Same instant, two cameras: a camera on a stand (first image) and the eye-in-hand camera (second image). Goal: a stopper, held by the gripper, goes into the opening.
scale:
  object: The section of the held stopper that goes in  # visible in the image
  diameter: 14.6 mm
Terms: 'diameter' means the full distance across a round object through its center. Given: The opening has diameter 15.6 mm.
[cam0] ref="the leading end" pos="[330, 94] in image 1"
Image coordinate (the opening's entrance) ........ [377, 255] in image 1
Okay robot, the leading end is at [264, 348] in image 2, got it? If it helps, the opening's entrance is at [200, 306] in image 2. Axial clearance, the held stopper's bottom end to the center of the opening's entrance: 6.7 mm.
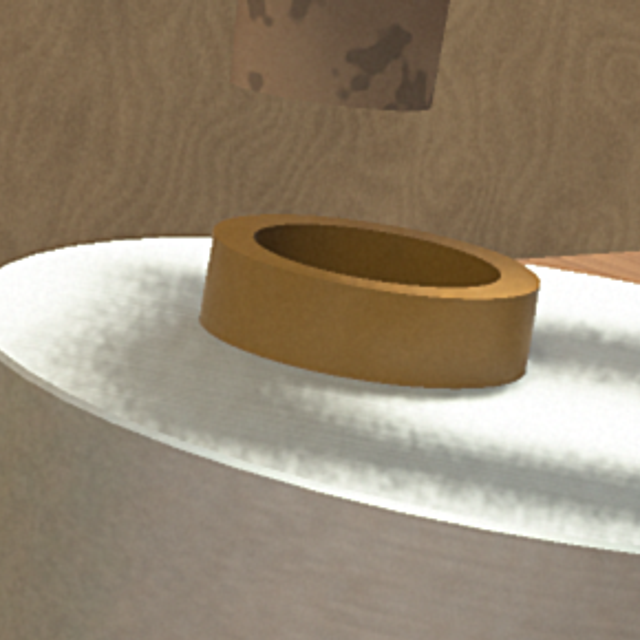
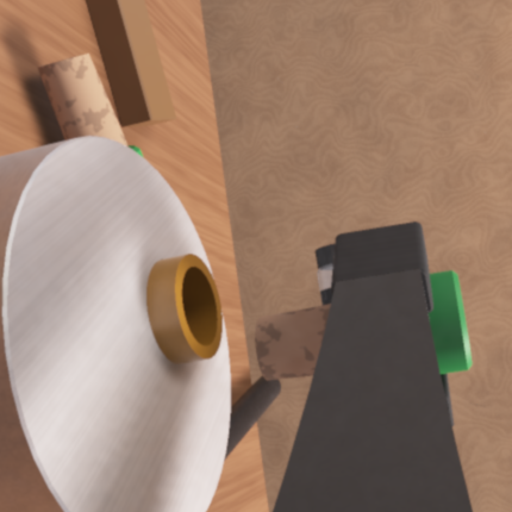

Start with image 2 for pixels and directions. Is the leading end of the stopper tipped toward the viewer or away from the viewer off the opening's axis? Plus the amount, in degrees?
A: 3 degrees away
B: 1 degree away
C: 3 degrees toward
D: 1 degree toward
C
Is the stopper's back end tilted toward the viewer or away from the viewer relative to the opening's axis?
Away
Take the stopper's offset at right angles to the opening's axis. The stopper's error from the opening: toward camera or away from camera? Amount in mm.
Away from camera, 13 mm.
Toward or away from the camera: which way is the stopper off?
Away from the camera
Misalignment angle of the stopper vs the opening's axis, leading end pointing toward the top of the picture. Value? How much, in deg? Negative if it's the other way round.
2
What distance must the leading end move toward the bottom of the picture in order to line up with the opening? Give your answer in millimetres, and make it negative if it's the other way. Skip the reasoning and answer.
-11
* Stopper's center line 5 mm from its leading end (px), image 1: [341, 17]
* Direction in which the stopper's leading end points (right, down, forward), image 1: [-0.13, 0.97, 0.22]
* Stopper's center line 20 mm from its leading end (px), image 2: [359, 334]
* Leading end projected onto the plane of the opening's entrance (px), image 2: [234, 354]
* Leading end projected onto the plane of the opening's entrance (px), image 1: [314, 195]
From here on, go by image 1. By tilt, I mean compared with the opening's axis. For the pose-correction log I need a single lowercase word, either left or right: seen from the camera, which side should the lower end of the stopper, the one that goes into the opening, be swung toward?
left
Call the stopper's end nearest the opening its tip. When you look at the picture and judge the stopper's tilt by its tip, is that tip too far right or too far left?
The tip is too far right.
